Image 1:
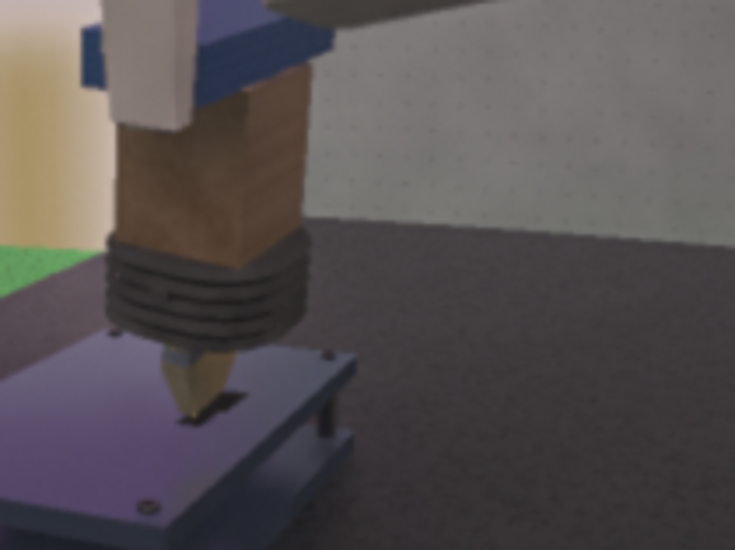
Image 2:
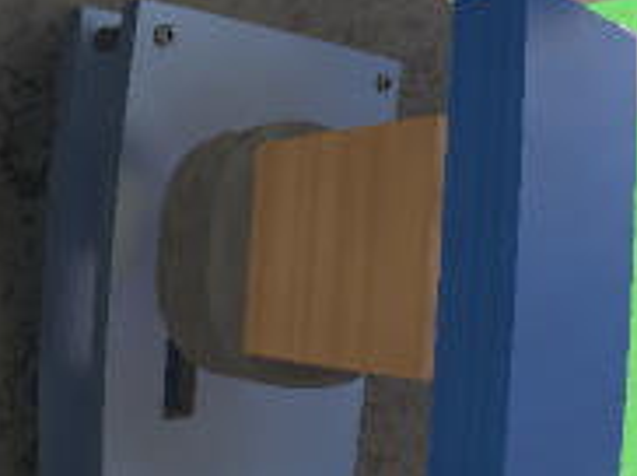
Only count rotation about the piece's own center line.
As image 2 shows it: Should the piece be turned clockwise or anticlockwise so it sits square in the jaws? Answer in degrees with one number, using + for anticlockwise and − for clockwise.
4.8

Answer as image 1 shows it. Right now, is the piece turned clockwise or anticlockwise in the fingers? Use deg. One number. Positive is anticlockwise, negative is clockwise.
-4.8

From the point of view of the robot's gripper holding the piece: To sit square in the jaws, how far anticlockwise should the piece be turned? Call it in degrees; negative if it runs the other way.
4.8
